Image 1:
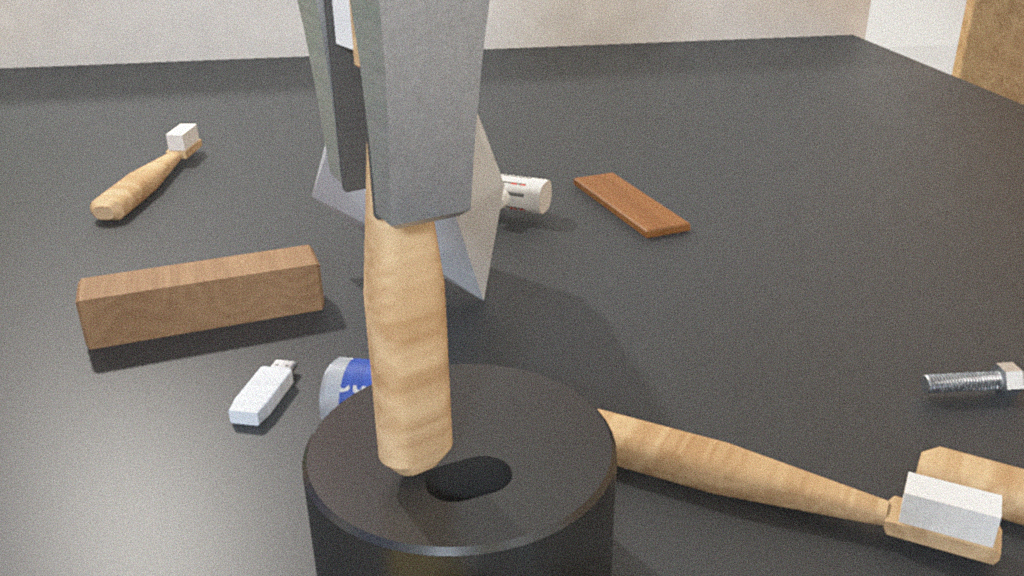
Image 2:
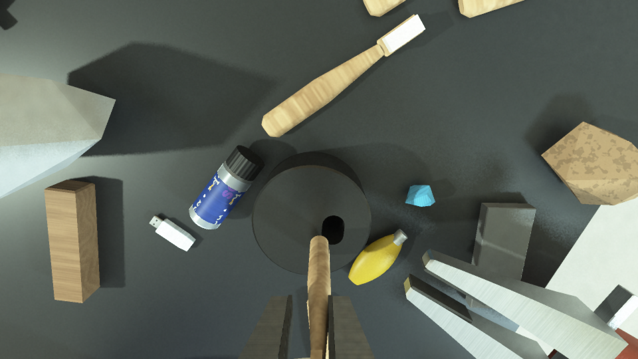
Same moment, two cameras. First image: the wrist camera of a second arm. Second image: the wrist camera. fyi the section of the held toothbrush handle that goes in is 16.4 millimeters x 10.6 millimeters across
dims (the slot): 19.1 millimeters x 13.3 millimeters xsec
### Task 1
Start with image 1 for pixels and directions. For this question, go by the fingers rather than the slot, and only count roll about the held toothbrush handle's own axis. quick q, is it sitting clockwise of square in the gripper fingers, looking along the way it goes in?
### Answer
no
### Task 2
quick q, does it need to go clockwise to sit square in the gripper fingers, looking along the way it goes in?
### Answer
yes
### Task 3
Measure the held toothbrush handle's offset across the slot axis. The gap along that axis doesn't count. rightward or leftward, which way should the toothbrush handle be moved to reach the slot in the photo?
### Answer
rightward
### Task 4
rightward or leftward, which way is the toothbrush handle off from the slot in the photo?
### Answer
leftward
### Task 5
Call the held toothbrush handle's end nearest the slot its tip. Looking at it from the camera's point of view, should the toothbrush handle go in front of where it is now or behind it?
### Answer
front
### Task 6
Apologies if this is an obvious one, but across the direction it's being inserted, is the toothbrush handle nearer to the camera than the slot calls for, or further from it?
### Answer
further
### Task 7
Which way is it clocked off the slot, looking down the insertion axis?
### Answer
Counterclockwise
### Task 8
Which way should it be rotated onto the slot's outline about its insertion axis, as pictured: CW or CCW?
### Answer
CW
